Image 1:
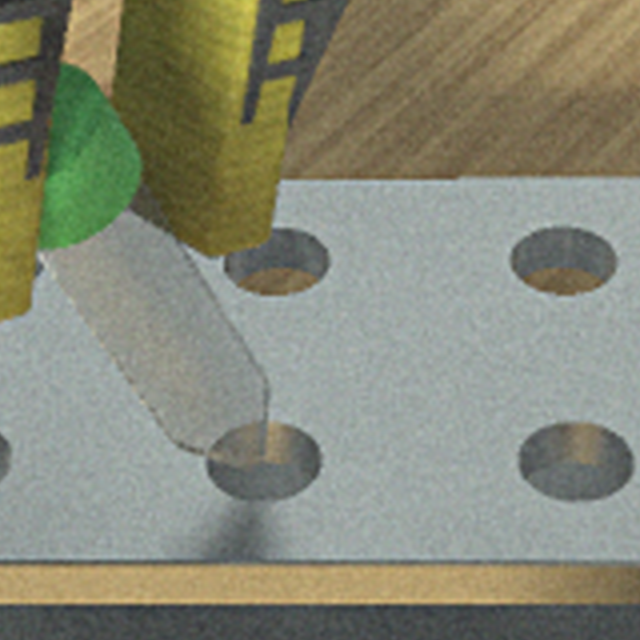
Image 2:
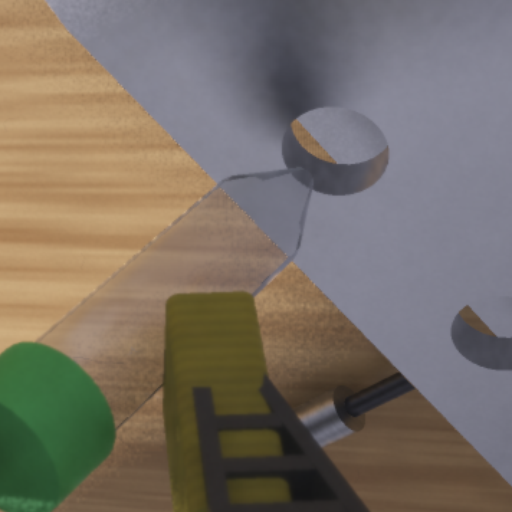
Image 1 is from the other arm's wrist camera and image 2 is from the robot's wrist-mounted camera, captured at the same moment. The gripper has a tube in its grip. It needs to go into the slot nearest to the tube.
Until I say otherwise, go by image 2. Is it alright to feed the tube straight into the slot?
Not yet. Tilt the tube's back end 21° right, pivoting on its tip. Shift the tube 3.2 mm right and 2.2 mm to the near side. Then push it straight in.
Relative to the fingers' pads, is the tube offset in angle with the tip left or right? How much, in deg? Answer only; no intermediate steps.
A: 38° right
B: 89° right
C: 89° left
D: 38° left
A
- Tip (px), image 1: (252, 458)
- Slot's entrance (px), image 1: (264, 461)
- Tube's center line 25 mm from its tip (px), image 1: (173, 341)
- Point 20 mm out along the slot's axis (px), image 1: (256, 336)
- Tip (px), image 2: (302, 179)
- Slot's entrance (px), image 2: (334, 152)
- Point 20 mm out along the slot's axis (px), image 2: (311, 248)
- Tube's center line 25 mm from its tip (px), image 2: (198, 274)
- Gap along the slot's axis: 4.2 mm
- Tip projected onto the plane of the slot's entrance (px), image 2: (307, 160)
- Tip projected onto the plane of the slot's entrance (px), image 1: (253, 483)
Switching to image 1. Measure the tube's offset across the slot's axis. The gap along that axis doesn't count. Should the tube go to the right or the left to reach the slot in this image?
The right
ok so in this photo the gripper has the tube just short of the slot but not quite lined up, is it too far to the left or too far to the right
too far to the left
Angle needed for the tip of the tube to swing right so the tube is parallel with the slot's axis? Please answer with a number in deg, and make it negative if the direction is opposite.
-18
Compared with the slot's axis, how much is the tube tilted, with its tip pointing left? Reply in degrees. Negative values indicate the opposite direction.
-18
